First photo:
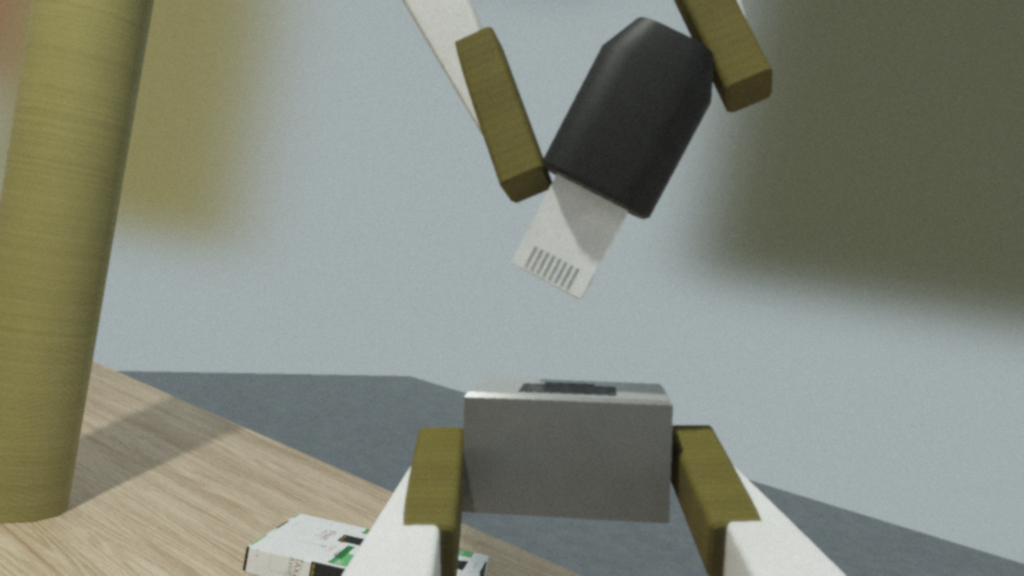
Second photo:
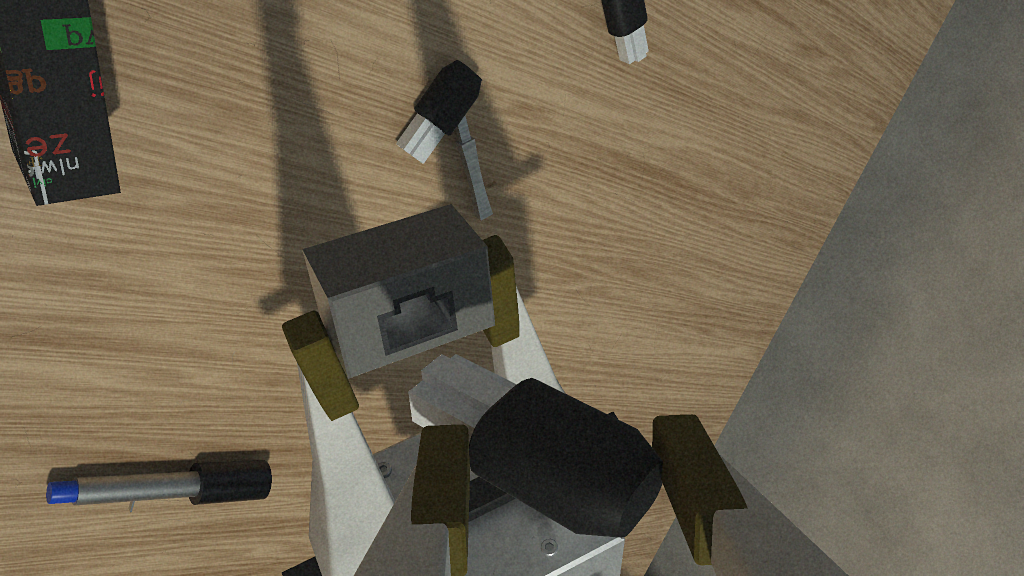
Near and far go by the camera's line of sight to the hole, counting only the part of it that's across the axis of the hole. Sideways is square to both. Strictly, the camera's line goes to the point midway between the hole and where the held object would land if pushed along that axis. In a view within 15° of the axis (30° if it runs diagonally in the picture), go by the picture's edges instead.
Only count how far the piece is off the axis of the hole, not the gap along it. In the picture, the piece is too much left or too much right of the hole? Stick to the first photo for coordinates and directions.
Too much left

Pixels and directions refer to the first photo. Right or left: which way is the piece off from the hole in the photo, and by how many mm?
Left, 3.7 mm

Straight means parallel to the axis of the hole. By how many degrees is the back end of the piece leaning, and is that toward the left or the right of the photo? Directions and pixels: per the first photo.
26.1°, toward the right.

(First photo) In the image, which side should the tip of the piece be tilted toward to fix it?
Right

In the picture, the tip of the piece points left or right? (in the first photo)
left

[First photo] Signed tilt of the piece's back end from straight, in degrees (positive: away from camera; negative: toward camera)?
-2.0°
